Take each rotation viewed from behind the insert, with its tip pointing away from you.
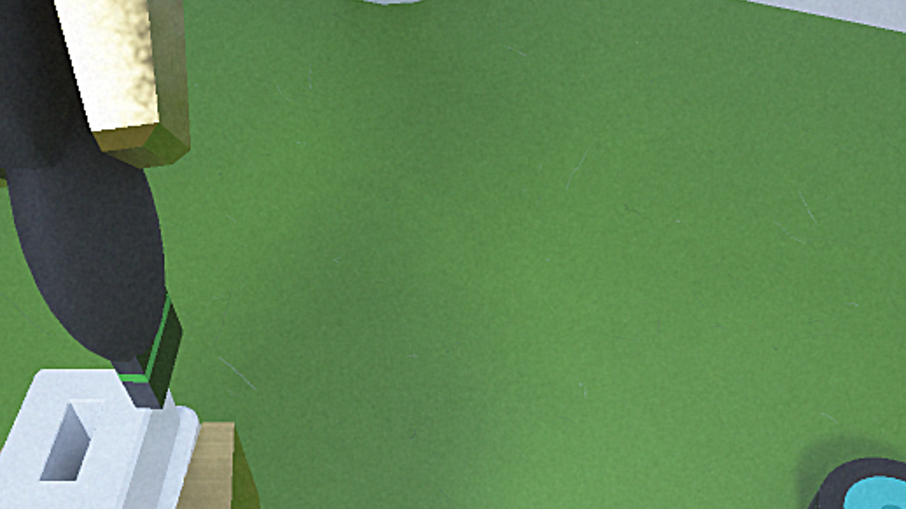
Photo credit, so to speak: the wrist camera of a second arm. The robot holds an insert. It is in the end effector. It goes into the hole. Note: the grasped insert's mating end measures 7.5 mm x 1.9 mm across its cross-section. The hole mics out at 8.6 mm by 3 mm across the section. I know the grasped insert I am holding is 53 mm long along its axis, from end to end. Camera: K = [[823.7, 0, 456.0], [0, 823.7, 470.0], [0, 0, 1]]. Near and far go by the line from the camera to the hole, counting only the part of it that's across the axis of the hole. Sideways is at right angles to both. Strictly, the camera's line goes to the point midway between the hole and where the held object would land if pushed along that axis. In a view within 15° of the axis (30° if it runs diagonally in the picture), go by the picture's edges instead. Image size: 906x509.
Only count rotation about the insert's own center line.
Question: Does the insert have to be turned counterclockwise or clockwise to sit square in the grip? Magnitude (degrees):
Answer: 15° counterclockwise
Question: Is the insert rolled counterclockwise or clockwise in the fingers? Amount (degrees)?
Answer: 15° clockwise
